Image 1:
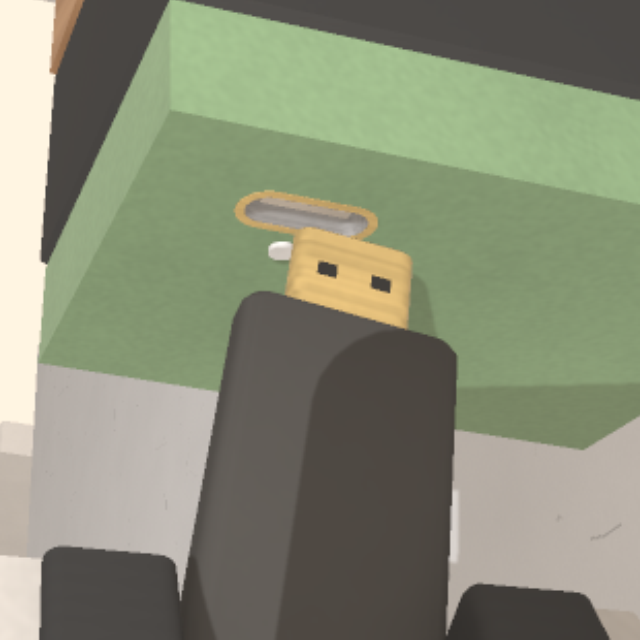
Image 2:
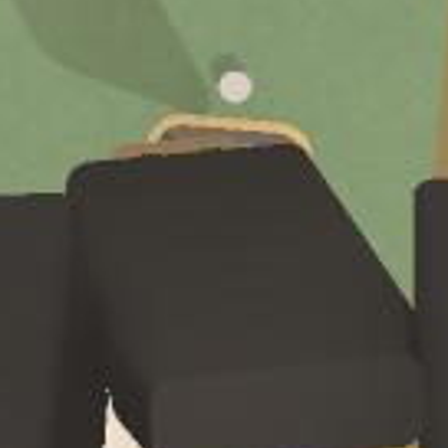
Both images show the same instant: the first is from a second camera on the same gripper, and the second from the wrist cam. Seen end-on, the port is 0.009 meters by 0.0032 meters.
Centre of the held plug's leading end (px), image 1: (353, 246)
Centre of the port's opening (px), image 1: (306, 217)
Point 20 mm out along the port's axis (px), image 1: (330, 498)
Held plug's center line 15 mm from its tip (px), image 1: (330, 443)
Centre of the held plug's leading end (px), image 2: (174, 158)
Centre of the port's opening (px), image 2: (229, 153)
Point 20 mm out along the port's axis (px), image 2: (211, 257)
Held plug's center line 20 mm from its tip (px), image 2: (222, 266)
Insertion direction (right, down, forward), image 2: [-0.01, -0.16, 0.99]
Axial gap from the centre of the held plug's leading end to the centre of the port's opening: 1.8 mm
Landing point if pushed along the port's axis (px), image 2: (176, 150)
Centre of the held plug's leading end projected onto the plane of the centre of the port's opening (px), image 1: (350, 224)
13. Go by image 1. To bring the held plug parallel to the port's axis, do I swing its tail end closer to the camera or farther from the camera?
Farther
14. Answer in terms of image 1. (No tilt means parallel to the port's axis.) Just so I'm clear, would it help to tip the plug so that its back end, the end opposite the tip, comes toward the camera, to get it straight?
No
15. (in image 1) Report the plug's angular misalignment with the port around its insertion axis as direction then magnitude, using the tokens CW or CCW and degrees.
CCW 8
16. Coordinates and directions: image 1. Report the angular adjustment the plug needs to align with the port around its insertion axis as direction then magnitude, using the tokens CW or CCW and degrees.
CW 8
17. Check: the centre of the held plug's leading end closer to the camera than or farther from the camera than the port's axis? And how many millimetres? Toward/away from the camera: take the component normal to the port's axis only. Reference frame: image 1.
1.4 mm farther
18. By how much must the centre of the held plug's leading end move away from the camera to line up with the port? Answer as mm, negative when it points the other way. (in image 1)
-1.4
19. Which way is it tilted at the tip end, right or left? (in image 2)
left
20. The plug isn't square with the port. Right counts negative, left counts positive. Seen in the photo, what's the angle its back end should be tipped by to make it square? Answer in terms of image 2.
11°
